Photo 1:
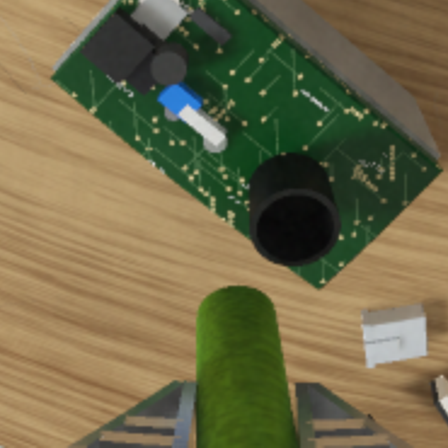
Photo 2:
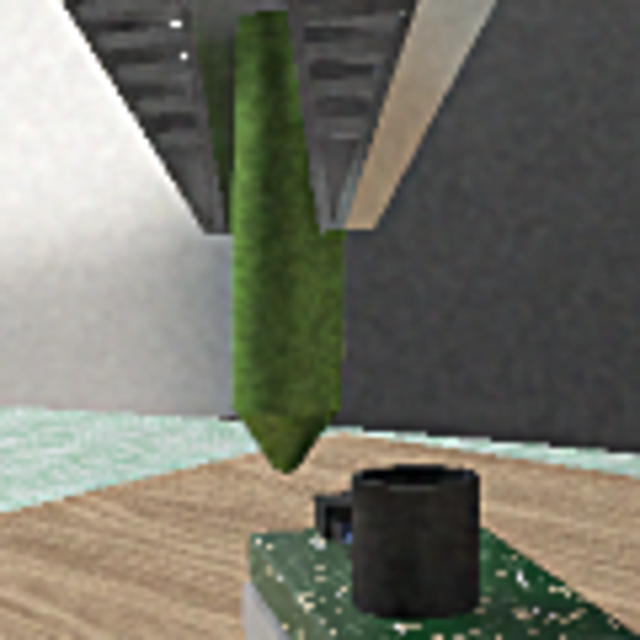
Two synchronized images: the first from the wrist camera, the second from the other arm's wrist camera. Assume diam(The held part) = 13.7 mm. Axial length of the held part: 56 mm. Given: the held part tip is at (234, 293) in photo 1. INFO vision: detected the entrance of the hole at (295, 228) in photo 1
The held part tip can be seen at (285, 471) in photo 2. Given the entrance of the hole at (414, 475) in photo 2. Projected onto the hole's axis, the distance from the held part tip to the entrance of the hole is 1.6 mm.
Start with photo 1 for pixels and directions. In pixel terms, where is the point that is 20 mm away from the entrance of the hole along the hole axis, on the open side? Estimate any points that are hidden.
(304, 286)

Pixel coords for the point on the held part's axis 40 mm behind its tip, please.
(245, 436)

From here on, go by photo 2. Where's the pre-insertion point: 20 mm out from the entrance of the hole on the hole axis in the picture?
(413, 319)

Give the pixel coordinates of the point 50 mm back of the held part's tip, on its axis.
(292, 68)

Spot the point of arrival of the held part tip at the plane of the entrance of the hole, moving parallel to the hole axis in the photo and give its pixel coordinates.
(285, 484)

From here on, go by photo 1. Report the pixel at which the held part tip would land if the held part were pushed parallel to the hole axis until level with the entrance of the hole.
(234, 288)

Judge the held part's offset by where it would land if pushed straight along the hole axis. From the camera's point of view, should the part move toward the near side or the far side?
Toward the near side.

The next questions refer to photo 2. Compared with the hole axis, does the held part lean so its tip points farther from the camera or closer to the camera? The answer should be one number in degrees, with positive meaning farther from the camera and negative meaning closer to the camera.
1

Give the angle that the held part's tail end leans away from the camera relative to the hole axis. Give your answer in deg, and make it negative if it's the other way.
-1
